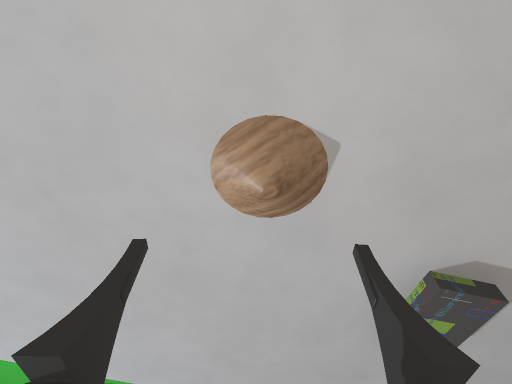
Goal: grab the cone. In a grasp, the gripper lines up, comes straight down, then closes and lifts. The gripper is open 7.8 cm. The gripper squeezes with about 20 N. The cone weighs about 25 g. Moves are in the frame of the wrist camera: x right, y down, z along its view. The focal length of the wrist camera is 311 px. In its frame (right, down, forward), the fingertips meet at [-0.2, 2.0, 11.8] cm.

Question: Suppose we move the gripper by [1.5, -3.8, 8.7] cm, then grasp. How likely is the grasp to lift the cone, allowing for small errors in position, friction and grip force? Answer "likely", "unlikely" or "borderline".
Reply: unlikely
